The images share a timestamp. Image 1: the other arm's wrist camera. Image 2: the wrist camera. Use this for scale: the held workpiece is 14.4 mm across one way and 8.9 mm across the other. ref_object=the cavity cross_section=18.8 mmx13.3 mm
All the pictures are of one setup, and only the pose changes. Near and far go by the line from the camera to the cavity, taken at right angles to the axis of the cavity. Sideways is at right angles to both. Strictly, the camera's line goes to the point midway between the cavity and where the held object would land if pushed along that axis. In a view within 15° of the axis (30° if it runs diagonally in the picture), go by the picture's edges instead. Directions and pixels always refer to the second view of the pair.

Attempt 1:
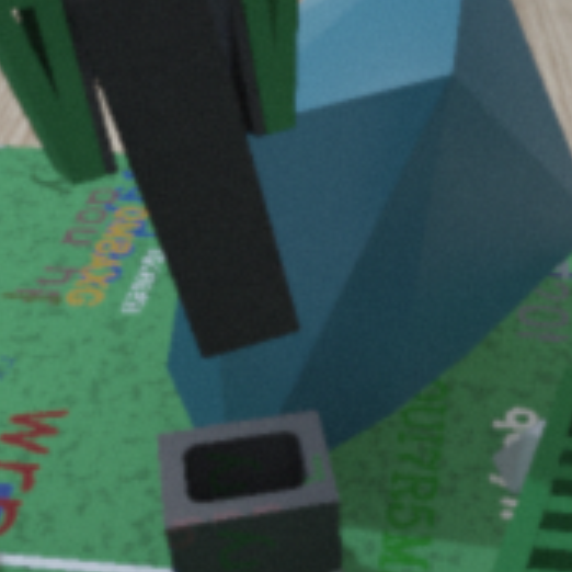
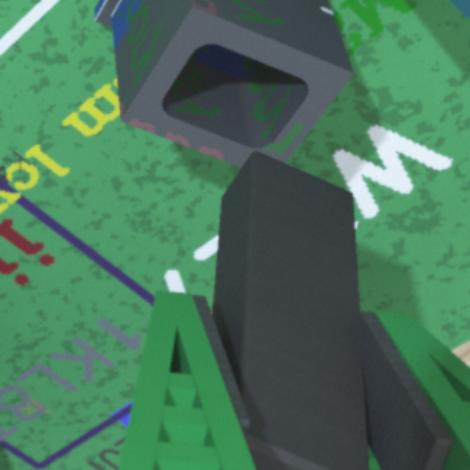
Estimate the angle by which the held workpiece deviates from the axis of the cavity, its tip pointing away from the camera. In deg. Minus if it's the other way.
5
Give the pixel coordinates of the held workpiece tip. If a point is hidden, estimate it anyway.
(286, 193)

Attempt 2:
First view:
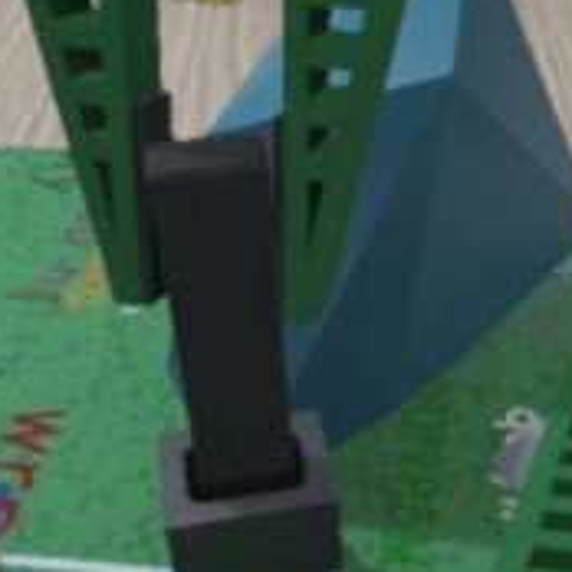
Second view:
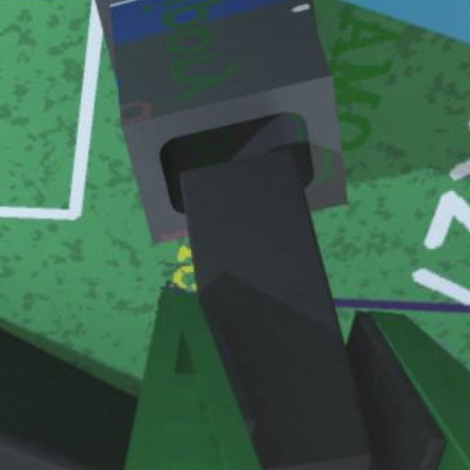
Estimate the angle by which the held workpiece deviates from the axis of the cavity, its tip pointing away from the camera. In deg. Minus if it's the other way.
0
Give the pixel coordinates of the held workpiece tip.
(239, 183)

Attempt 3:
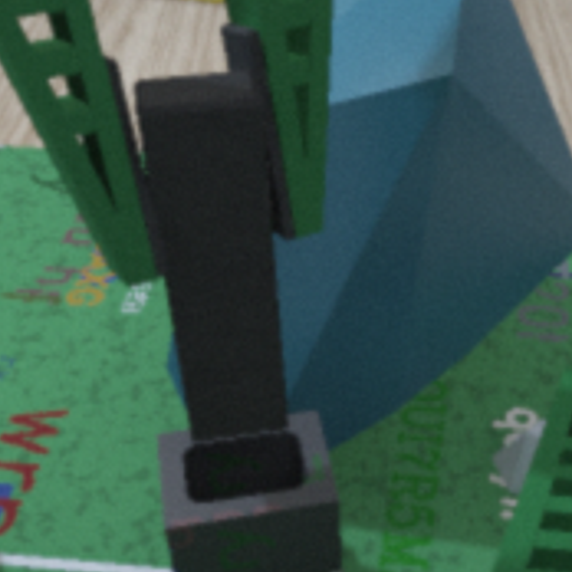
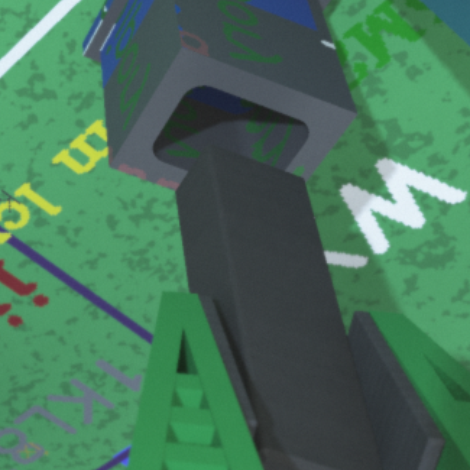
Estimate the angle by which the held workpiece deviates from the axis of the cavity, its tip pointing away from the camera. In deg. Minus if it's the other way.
0
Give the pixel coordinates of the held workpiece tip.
(238, 183)

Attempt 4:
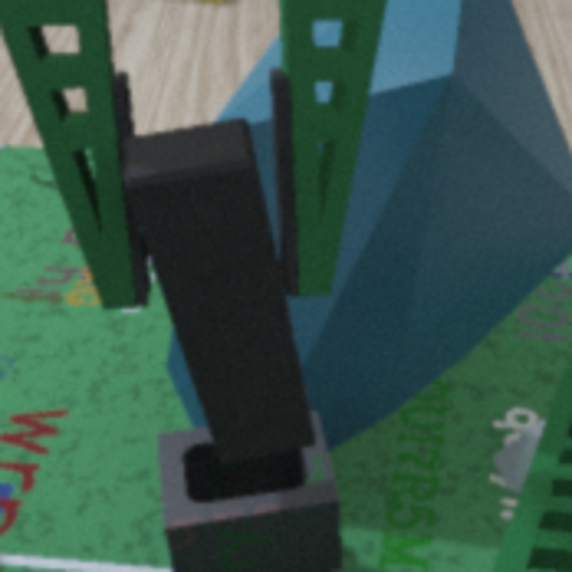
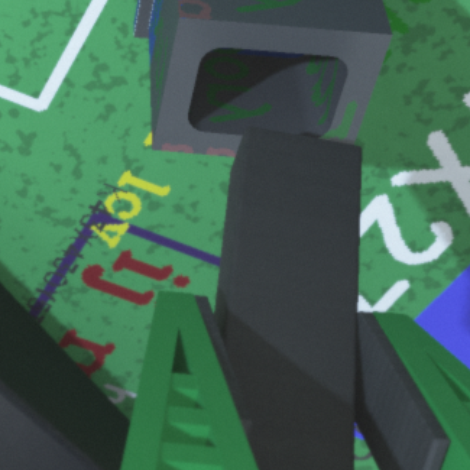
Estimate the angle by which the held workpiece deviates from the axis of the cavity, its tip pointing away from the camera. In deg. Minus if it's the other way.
-6
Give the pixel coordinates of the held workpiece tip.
(294, 156)

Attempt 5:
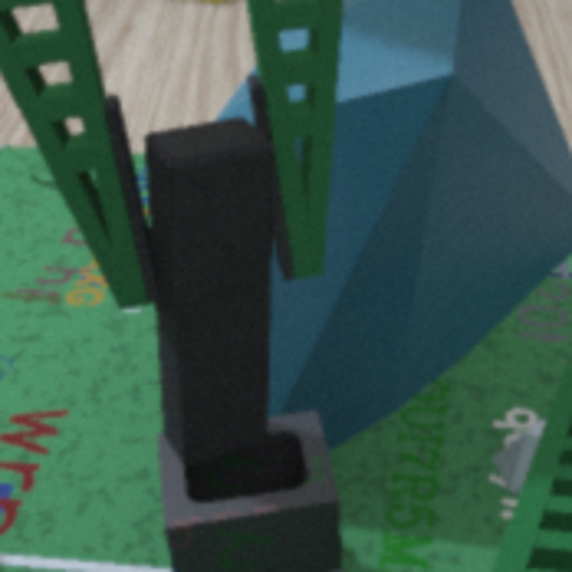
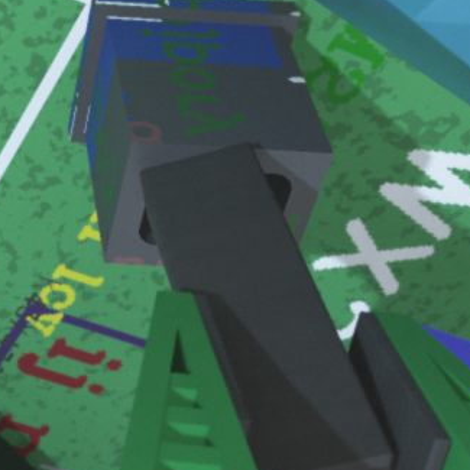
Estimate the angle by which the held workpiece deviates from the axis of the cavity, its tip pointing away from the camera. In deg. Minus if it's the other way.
-3
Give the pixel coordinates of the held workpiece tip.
(196, 178)

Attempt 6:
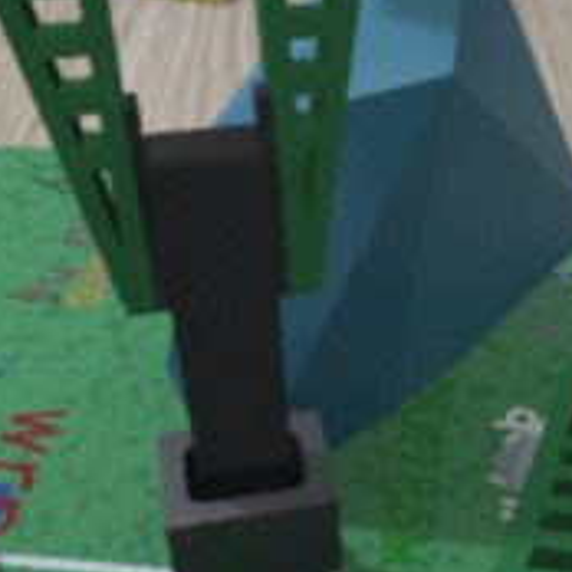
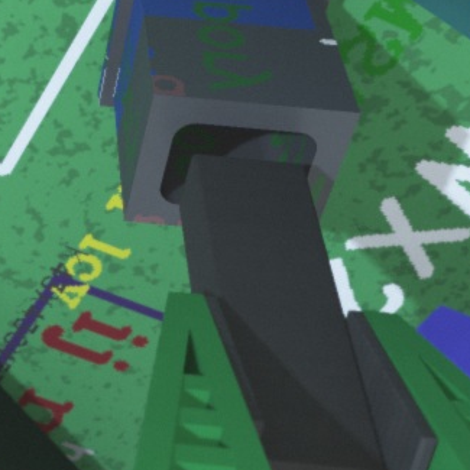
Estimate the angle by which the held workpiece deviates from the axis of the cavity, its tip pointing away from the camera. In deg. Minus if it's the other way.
0
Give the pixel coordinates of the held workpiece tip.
(239, 183)
